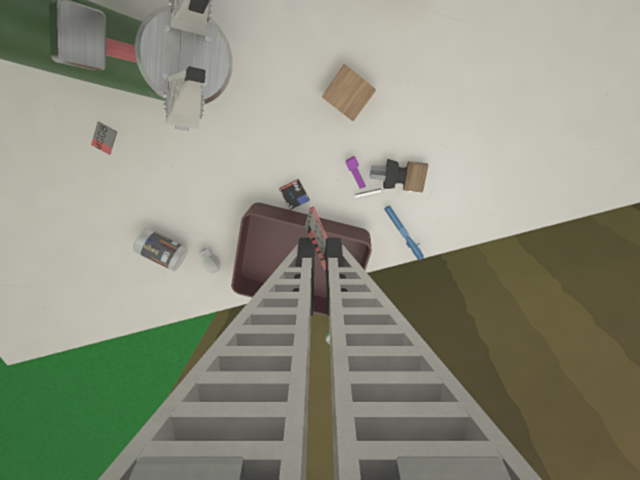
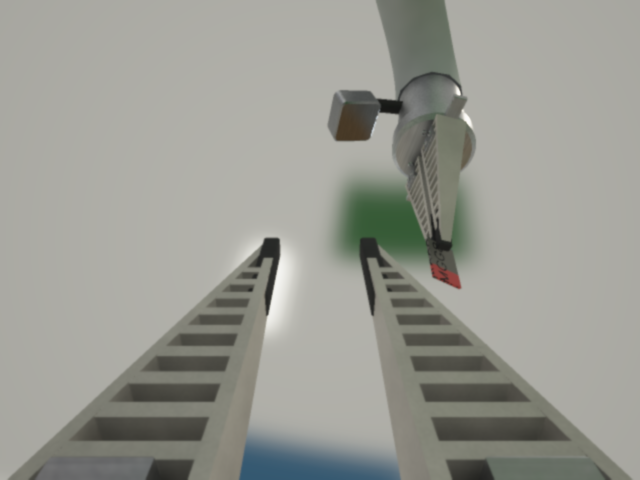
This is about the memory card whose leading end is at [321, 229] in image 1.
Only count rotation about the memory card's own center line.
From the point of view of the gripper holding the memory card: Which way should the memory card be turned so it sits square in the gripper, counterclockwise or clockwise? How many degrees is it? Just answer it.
22° clockwise

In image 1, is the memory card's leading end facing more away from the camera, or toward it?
Away

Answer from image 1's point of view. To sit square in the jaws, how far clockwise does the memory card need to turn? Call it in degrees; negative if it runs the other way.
22
